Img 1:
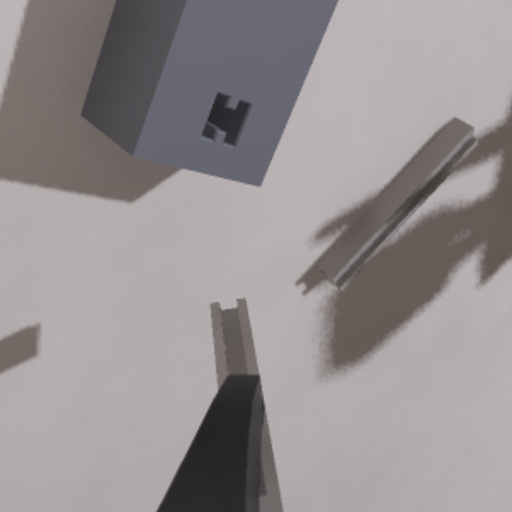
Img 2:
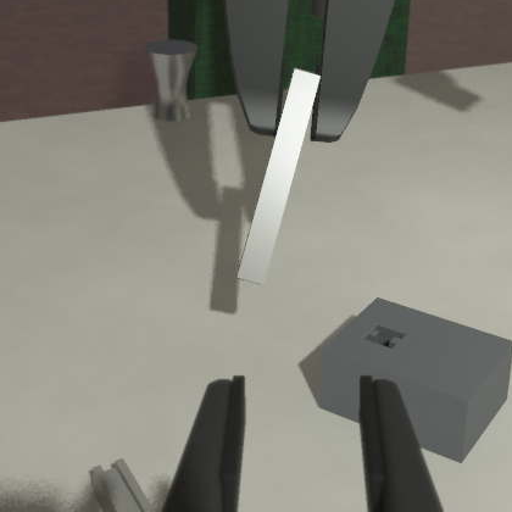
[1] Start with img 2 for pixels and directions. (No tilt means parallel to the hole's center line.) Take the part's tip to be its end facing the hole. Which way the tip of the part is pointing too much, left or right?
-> It points too much to the left.

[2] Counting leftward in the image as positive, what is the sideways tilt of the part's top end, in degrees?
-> -12°

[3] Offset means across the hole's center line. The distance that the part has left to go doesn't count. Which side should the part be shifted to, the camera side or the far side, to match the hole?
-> The camera side, 9.0 mm.

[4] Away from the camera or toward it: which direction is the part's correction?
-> Toward the camera.

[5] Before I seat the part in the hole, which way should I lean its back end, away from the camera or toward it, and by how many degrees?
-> Toward the camera, by 32 degrees.

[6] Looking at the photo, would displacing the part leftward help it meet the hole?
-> No

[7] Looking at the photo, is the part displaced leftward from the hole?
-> Yes
